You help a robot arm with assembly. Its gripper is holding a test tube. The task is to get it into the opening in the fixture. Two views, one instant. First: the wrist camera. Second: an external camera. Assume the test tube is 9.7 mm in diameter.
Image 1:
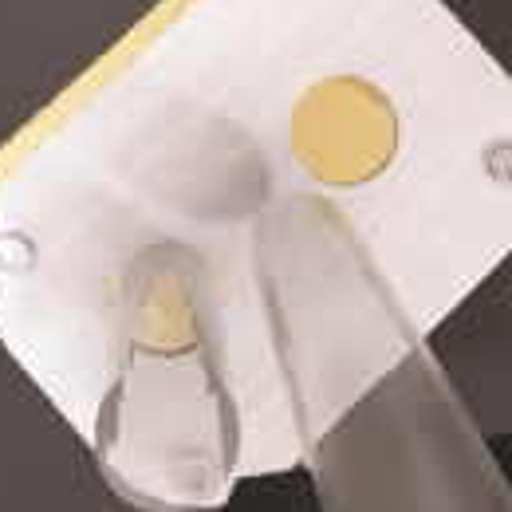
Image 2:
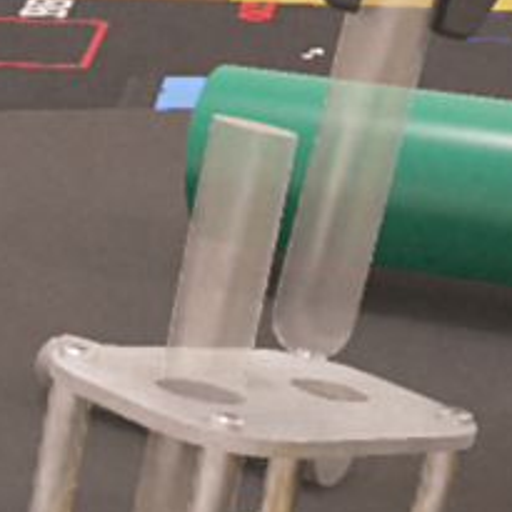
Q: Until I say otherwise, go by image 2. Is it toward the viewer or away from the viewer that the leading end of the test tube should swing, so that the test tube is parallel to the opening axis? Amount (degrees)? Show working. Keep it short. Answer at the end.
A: If it were straight, the test tube would be seen about 79° from end-on
It's seen about 75° from end-on
Its tail end leans 79 - 75 = 4° toward the viewer, so its leading end points away from the viewer
So: toward, 4 deg
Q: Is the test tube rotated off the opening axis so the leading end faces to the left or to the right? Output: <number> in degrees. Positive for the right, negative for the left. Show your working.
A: Leading end at (303, 355)
30 mm back along its center line: (365, 110)
If it were straight, that would be at (358, 106)
The difference has a component of 8.6 px to the right
At about 8.71 px/mm, that's 8.6 / 8.71 = 1.0 mm
Its tail end leans asin(1.0 / 30) = 2° that way, so its leading end points to the left
So: -2
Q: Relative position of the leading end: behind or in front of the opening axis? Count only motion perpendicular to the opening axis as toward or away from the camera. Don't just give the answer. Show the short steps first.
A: Leading end at (303, 355), opening at (329, 390)
Gap along the axis ≈ 5.2 mm
Pushed straight in, it lands at (294, 397)
Its miss has a component of 14.6 px toward the viewer
Scale that way ≈ 1.69 px/mm
Offset = 14.6 / 1.69 = 8.6 mm
So: in front
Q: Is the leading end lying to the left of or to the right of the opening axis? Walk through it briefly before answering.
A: Leading end at (303, 355), opening at (329, 390)
Gap along the axis ≈ 5.2 mm
Pushed straight in, it lands at (294, 397)
Its miss has a component of 32.9 px to the left
Scale that way ≈ 8.16 px/mm
Offset = 32.9 / 8.16 = 4.0 mm
So: left
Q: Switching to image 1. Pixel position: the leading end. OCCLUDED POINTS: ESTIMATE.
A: (298, 233)
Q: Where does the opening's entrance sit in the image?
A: (344, 130)
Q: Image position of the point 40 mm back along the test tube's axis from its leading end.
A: (396, 466)
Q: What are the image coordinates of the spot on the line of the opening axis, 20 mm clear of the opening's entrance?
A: (383, 168)
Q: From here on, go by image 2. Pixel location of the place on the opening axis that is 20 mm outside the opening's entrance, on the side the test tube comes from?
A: (364, 234)
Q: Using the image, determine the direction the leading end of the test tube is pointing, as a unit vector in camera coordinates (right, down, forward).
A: [-0.27, 0.90, 0.34]
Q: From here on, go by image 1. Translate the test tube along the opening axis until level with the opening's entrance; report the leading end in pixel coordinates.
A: (291, 220)
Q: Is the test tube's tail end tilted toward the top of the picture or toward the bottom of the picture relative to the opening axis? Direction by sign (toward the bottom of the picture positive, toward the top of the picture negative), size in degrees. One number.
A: 5
